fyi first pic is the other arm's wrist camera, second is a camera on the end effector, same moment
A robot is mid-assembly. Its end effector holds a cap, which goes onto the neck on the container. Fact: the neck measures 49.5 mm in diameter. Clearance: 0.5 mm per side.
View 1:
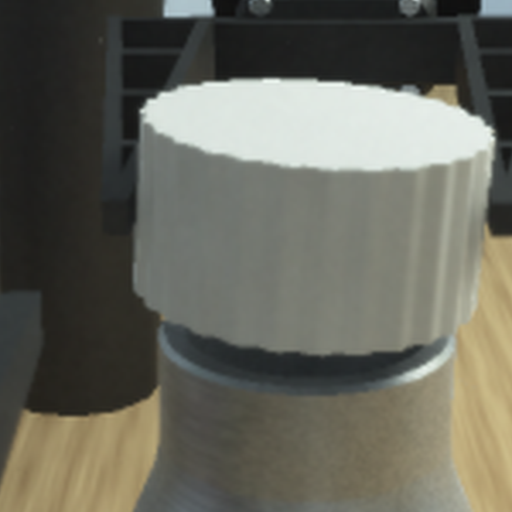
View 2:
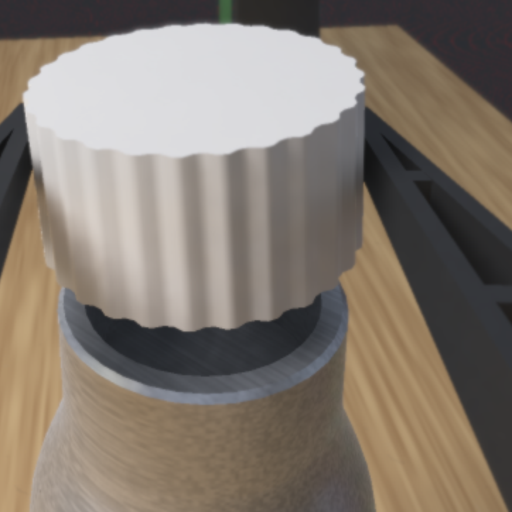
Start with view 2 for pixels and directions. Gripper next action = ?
Tilt the cap's upper end 3.2° right, pivoting on its bottom. Shift the cap 6 mm closer to the camera. Then slide it straight on.
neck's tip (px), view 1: (306, 327)
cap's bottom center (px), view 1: (305, 286)
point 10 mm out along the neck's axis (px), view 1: (307, 270)
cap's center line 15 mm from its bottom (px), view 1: (311, 198)
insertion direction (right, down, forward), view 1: [-0.01, 0.96, 0.26]
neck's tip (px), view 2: (202, 290)
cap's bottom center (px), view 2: (201, 223)
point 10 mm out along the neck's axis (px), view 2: (202, 240)
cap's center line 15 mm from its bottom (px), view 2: (196, 147)
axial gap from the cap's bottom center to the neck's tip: 9 mm
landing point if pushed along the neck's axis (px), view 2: (200, 269)
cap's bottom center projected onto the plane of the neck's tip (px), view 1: (304, 341)
